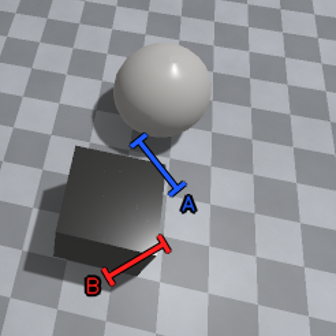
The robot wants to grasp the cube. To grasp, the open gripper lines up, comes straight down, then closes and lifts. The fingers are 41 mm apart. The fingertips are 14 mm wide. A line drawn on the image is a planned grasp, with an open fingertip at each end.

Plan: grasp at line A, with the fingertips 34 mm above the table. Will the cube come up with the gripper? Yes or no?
No
